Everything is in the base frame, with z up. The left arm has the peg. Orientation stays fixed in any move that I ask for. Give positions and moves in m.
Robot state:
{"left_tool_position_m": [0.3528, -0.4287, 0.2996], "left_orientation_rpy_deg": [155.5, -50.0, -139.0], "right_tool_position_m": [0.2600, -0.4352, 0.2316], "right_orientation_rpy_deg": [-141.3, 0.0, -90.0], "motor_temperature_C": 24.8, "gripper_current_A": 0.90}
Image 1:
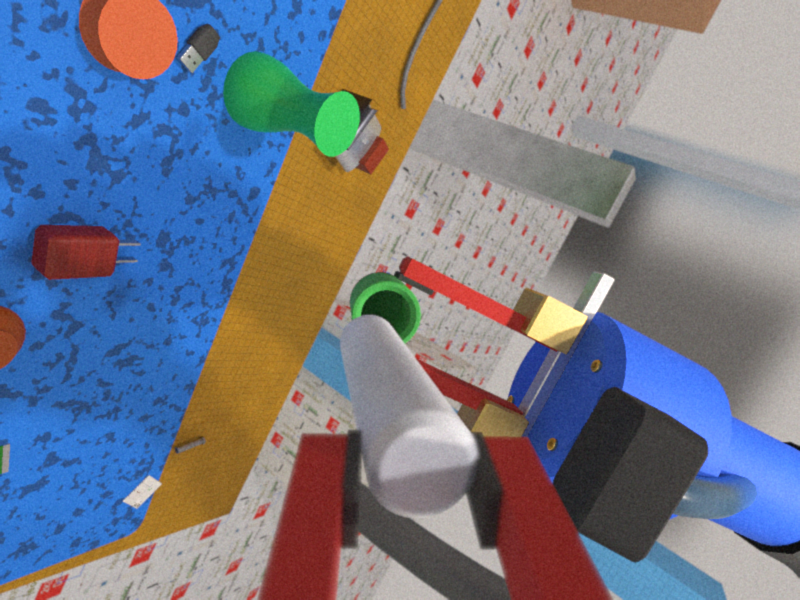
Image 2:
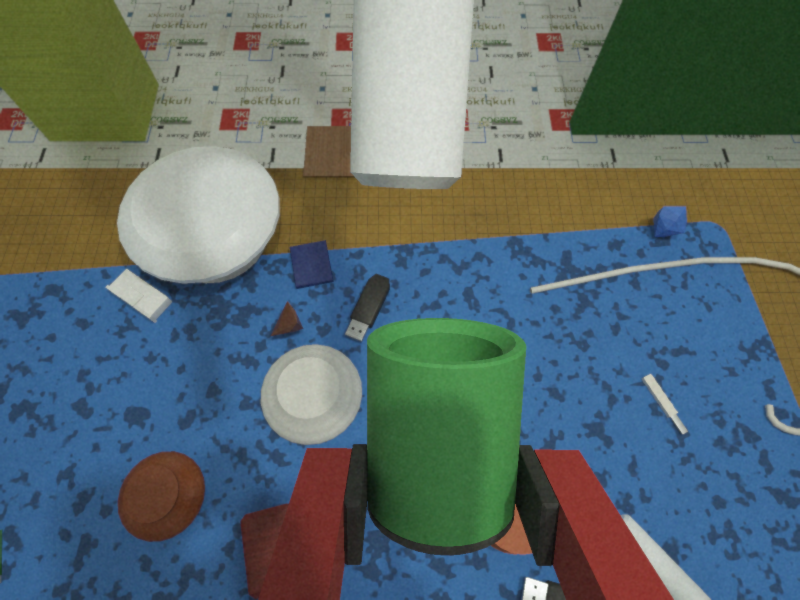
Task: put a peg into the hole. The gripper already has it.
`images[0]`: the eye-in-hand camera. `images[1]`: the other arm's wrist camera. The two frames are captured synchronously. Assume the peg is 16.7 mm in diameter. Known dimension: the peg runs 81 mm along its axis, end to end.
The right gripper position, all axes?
[0.2600, -0.4352, 0.2316]
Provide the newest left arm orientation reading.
[155.5, -50.0, -139.0]
